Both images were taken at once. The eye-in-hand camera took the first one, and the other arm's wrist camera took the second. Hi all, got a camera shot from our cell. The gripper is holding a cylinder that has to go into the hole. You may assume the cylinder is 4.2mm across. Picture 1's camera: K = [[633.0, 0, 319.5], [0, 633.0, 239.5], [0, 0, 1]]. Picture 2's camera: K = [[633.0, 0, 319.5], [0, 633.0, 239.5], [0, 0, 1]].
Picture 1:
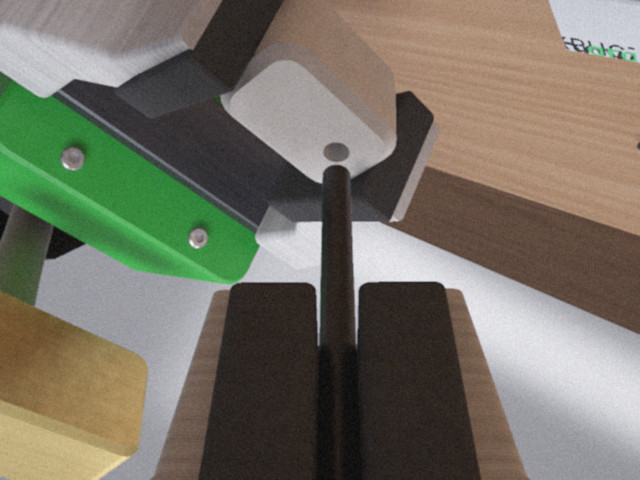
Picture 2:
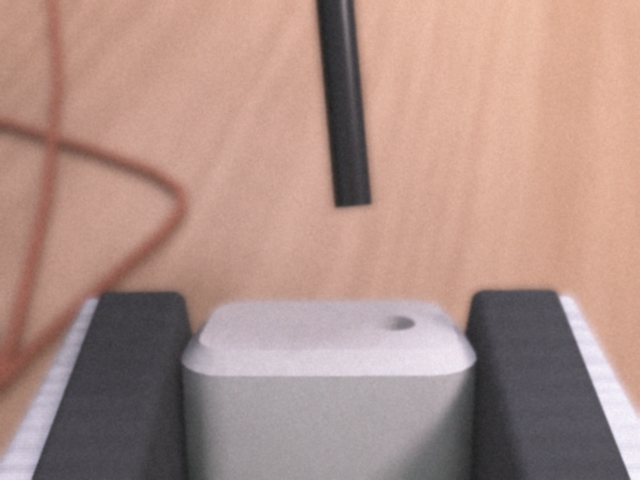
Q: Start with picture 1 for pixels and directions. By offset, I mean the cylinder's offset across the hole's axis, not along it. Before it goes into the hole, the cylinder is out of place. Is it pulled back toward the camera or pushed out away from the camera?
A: Pulled back
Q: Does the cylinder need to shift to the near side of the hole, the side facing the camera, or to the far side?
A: far
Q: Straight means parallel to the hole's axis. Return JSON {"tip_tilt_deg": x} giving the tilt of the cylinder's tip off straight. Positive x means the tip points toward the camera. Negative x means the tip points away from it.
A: {"tip_tilt_deg": -10}
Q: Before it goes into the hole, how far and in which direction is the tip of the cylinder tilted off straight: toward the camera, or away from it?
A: 10° away from the camera
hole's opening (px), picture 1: x=336, y=152
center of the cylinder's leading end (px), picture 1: x=336, y=176
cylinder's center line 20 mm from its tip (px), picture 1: x=337, y=269
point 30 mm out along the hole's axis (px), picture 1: x=325, y=301
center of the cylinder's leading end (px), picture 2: x=353, y=207
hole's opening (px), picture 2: x=393, y=322
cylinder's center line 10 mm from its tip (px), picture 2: x=344, y=112
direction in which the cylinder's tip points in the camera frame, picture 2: [0.09, 0.99, 0.06]
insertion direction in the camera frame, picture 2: [0.01, 0.98, 0.21]
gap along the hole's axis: 11 mm
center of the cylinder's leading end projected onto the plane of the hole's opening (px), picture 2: x=353, y=309
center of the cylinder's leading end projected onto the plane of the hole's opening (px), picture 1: x=339, y=125
